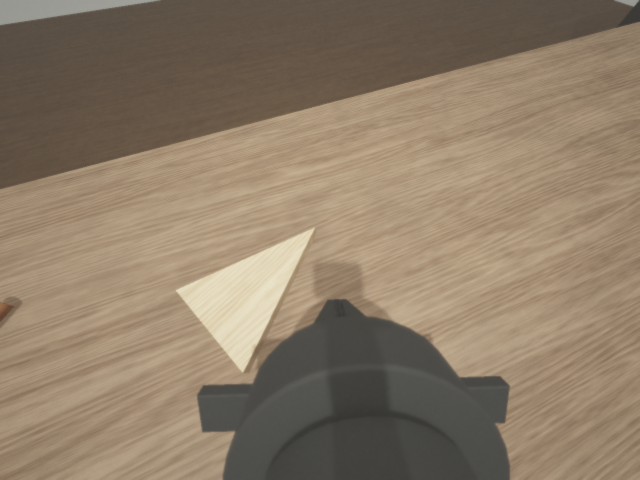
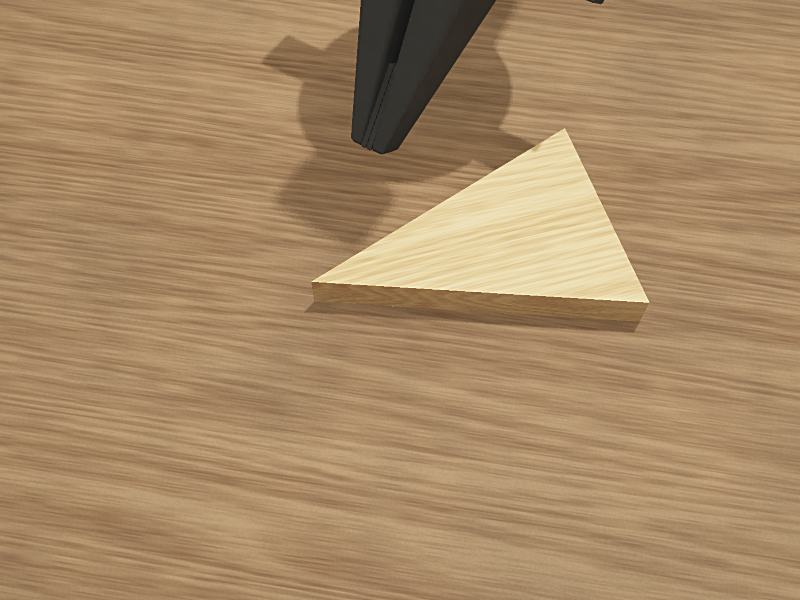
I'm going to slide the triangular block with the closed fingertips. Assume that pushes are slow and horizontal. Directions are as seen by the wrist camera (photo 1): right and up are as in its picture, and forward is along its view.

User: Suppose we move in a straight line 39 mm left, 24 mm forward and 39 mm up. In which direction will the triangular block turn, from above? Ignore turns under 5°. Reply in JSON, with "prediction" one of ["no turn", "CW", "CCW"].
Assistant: {"prediction": "CCW"}
